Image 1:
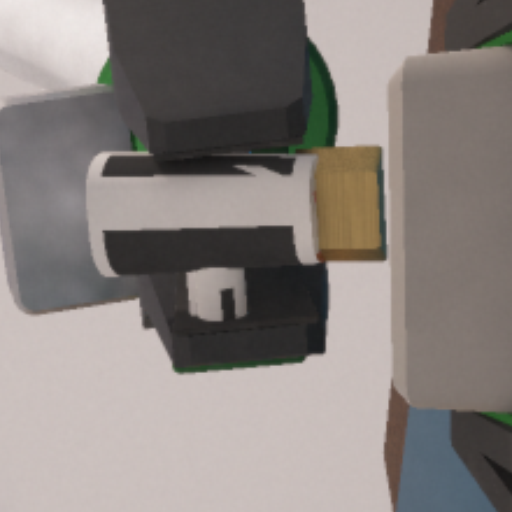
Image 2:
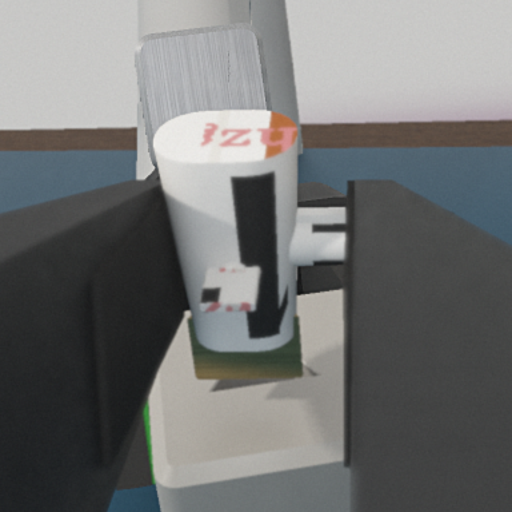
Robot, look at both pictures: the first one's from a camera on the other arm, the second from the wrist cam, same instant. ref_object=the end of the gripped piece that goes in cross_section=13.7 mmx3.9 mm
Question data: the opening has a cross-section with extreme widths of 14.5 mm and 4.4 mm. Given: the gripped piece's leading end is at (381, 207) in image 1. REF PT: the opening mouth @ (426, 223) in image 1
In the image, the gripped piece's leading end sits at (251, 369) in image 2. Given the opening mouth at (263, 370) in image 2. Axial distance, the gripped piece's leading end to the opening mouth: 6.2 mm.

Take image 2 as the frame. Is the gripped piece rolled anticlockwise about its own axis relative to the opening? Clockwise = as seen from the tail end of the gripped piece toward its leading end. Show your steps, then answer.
Across its leading end, its midline runs from (202, 369) to (299, 368)
Matched to the opening, that would run from (202, 376) to (299, 361)
So it's rolled about 12° clockwise
Answer: No
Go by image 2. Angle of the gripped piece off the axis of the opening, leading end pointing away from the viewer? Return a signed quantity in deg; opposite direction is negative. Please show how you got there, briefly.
If it were straight, the gripped piece would be seen about 44° from end-on
It's seen about 49° from end-on
Its tail end leans 49 - 44 = 5° away from the viewer, so its leading end points toward the viewer
Answer: -5
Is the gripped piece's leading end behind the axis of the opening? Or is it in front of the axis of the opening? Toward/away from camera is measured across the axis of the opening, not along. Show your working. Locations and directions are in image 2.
Image 2: leading end at (251, 369), opening at (263, 370)
Image 1: leading end at (381, 207), opening at (426, 223)
Let g be the gap along the axis, d the offset away from image 2's camera, and s the offset to the right in image 2
s ≈ -1.6 mm
In image 2 it looks 0.4 mm out along the axis: 0.69 g + 0.73 d + 0.01 s = 0.4
In image 1 it looks 4.8 mm out along the axis: 0.97 g + 0.24 d - 0.01 s = 4.8
Solving: g = 6.3 mm, d = -5.3 mm
Answer: In front
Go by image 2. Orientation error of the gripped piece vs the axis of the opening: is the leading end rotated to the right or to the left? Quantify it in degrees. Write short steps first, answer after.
Leading end at (251, 369)
30 mm back along its center line: (229, 167)
If it were straight, that would be at (234, 180)
The difference has a component of 3.9 px to the left
At about 9.02 px/mm, that's 3.9 / 9.02 = 0.4 mm
Its tail end leans asin(0.4 / 30) = 1° that way, so its leading end points to the right
Answer: 1° right
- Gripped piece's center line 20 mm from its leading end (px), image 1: (213, 211)
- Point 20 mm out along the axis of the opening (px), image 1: (250, 228)
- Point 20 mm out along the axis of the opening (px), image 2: (254, 259)
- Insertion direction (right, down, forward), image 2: [0.00, 0.78, 0.62]
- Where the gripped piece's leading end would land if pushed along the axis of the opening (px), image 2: (253, 401)
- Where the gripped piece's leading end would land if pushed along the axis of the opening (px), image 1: (438, 205)
